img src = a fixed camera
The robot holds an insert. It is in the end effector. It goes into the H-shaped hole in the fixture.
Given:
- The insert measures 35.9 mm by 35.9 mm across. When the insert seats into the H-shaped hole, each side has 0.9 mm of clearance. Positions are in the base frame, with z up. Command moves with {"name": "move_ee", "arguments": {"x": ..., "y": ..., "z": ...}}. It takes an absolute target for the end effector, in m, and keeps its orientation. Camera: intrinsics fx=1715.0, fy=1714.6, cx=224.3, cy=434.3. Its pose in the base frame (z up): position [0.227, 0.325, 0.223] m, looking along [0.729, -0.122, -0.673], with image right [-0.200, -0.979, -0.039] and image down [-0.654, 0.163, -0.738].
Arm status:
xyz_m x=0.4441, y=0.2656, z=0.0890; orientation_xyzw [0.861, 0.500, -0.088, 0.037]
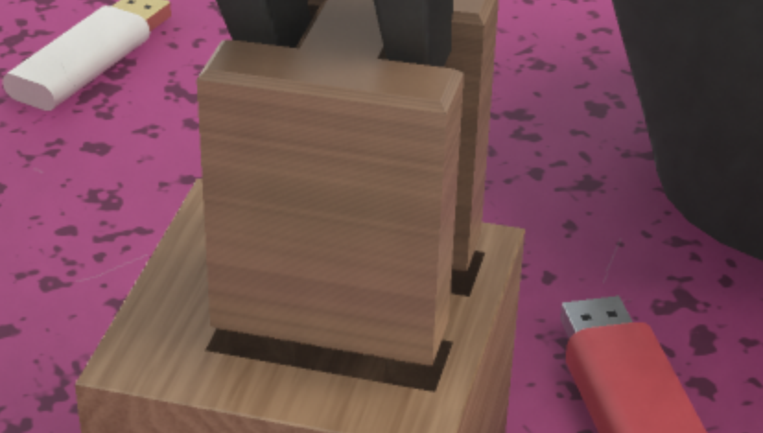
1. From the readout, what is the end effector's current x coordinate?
0.4441
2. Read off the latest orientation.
[0.861, 0.500, -0.088, 0.037]
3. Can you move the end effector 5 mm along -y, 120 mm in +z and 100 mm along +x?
{"name": "move_ee", "arguments": {"x": 0.5441, "y": 0.2606, "z": 0.2090}}
